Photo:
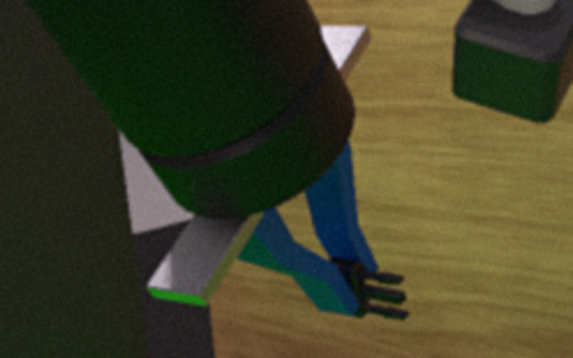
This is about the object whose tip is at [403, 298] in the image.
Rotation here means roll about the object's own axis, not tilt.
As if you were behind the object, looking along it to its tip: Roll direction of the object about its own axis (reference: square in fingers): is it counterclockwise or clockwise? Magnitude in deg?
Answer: counterclockwise, 22°
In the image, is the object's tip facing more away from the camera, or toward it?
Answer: toward
